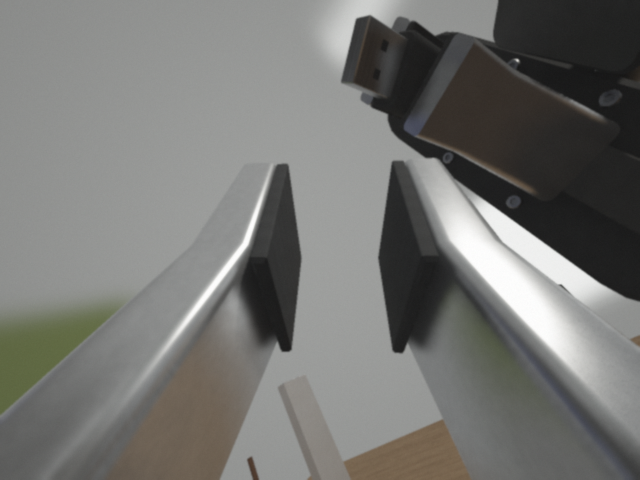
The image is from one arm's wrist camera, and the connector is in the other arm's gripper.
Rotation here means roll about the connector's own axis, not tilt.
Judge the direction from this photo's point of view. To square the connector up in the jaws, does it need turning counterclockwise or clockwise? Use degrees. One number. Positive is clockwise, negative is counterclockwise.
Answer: 16
